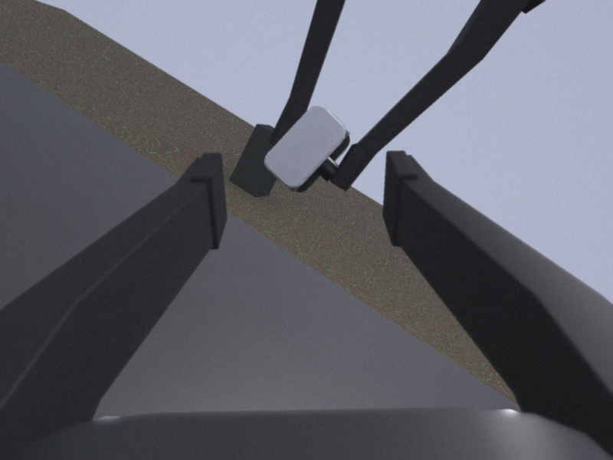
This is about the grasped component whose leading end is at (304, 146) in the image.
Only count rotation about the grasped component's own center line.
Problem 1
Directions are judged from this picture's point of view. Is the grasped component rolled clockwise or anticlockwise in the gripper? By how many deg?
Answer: Clockwise, 11°

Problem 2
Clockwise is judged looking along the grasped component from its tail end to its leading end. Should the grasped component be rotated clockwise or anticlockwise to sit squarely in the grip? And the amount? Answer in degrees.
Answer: Clockwise, 11°

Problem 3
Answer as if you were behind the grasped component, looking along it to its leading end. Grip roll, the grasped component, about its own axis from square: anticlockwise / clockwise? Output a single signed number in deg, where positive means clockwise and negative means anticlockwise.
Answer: -11
